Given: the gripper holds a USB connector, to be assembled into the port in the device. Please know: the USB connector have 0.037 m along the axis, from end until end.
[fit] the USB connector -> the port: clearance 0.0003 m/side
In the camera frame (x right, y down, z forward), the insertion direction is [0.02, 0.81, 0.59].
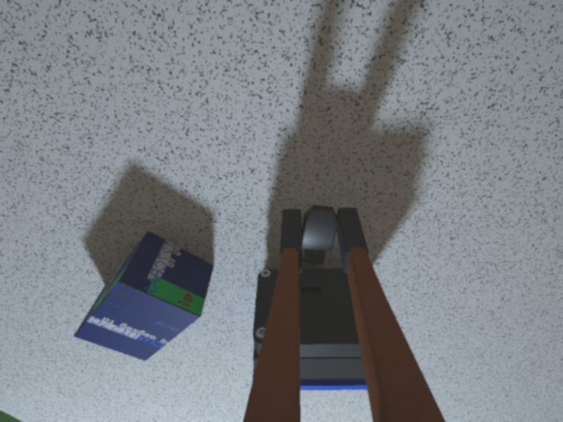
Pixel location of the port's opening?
(311, 290)
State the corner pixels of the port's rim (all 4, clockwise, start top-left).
(300, 287), (320, 286), (321, 293), (301, 293)
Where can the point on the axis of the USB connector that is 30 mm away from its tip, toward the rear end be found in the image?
(320, 219)
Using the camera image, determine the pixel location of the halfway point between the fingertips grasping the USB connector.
(318, 219)
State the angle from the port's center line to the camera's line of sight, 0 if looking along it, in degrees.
37°
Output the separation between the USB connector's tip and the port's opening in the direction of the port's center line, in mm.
25.9 mm
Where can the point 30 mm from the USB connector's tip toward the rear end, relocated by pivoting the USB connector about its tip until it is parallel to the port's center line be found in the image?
(315, 221)
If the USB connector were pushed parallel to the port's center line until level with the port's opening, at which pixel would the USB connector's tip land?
(311, 289)
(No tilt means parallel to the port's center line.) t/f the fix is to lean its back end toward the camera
true
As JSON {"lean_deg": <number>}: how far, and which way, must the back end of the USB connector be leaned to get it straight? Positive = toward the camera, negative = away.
{"lean_deg": 4}
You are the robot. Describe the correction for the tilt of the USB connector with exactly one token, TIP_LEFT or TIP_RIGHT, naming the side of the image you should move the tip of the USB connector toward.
TIP_RIGHT
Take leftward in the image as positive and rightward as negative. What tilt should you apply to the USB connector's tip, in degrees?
-5°
